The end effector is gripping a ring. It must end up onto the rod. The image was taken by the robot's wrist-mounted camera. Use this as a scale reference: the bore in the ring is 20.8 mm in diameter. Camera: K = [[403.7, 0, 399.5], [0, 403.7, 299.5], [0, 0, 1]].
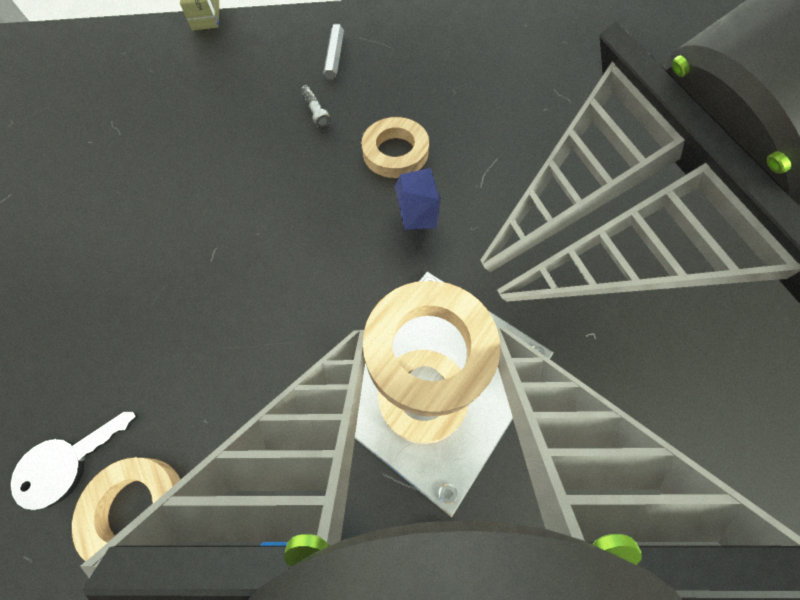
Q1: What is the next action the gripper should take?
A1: Tilt the ring's top 2° left, pivoting on its lower end. Then slide it straight on.
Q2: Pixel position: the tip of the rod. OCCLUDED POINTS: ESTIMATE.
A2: [425, 384]
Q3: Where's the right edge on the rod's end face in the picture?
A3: [444, 384]
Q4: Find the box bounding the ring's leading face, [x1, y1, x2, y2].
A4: [364, 292, 493, 416]
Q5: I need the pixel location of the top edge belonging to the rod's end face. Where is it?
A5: [424, 366]
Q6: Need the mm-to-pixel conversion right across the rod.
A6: 2.8
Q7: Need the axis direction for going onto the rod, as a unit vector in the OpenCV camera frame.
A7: [0.02, 0.41, 0.91]
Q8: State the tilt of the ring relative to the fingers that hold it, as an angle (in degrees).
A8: 54
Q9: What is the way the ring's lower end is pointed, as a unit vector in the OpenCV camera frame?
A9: [-0.02, 0.43, 0.90]
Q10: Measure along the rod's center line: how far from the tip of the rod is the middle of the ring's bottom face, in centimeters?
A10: Hard to tell when looking along the axis: roughly 2.60 to 4.20 cm. A look from the side would settle it.
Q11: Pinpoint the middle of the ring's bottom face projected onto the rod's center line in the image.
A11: [429, 358]
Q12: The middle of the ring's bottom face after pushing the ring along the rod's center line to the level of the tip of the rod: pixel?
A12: [424, 378]
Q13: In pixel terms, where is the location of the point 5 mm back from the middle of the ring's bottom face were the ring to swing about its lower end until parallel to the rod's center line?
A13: [430, 345]
